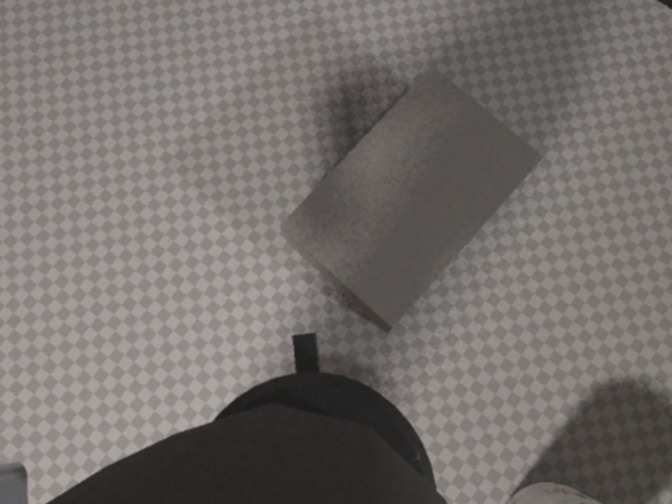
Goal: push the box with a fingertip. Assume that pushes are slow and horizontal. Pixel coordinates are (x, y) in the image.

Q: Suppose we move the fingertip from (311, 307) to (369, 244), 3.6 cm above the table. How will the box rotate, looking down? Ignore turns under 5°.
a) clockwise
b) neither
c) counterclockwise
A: b
